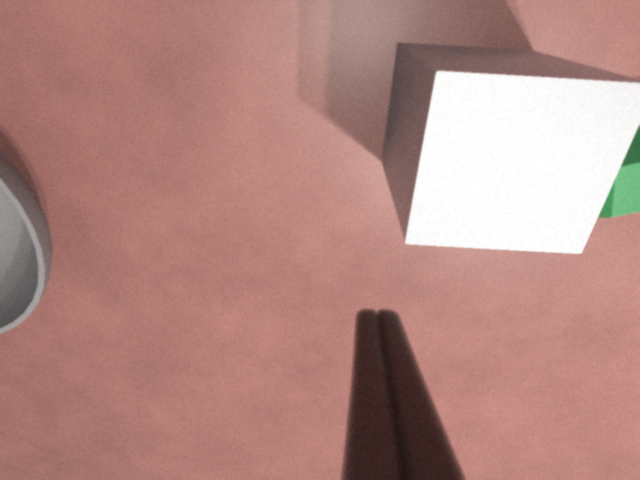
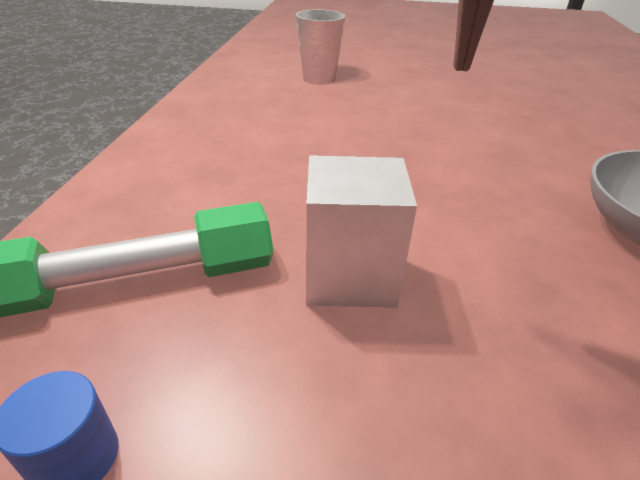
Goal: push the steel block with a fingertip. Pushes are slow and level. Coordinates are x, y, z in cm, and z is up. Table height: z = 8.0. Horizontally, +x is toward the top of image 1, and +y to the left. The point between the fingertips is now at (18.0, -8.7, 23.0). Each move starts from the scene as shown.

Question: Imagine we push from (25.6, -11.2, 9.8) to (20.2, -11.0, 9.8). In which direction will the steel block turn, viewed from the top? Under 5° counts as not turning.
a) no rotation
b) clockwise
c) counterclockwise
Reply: c

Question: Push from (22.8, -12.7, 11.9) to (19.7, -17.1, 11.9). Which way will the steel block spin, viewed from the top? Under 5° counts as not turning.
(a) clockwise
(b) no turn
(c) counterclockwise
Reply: a

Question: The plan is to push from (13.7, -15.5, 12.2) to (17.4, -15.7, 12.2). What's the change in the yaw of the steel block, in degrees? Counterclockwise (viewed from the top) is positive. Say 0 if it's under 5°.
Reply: 21
